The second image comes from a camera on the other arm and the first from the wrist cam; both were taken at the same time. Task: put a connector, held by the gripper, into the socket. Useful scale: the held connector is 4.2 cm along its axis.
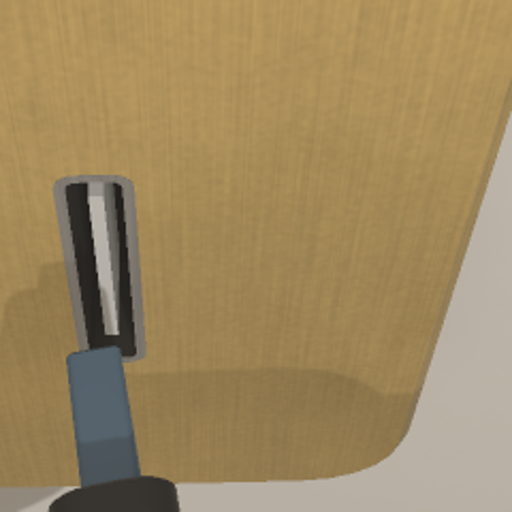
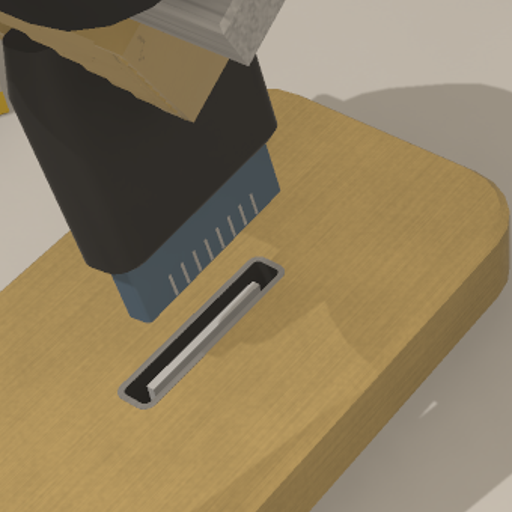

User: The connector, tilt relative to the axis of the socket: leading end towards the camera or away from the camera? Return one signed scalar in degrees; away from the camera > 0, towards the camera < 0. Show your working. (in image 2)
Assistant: If it were straight, the connector would be seen about 46° from end-on
It's seen about 53° from end-on
Its back end leans 53 - 46 = 7° away from the camera, so its leading end points towards the camera
Answer: -7
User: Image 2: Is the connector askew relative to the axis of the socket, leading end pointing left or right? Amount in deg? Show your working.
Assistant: Leading end at (207, 252)
20 mm back along its center line: (162, 134)
If it were straight, that would be at (180, 140)
The difference has a component of 16.0 px left
At about 7.85 px/mm, that's 16.0 / 7.85 = 2.0 mm
Its back end leans asin(2.0 / 20) = 6° that way, so its leading end points right
Answer: Right, 6°
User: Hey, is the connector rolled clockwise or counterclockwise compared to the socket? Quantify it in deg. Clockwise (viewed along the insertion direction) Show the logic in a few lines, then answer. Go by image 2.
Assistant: Across its leading end, its midline runs from (139, 321) to (271, 187)
Matched to the socket, that would run from (137, 320) to (274, 188)
So it's rolled about 2° counterclockwise
Answer: Counterclockwise, 2°
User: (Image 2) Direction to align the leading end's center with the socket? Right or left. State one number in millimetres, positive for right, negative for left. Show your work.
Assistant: Leading end at (207, 252), socket at (203, 330)
Gap along the axis ≈ 11.7 mm
Pushed straight in, it lands at (221, 309)
Its miss has a component of 22.5 px right
Scale that way ≈ 6.95 px/mm
Offset = 22.5 / 6.95 = 3.2 mm
Answer: -3.2
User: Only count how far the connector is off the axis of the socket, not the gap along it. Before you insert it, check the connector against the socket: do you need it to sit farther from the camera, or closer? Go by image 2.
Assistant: Closer
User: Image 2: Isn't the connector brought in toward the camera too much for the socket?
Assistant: No
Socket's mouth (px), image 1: (104, 279)
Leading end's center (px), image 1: (109, 430)
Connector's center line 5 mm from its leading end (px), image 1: (117, 489)
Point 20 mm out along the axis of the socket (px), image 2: (177, 228)
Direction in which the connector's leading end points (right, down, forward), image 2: [0.18, 0.63, 0.76]
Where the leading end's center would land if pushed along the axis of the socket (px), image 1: (111, 304)
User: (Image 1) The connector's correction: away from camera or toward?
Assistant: Toward the camera.
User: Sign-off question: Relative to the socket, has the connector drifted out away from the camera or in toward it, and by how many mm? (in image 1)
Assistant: Out away from the camera, 4.5 mm
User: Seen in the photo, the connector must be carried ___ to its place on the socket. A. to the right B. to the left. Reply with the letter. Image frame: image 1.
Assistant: B
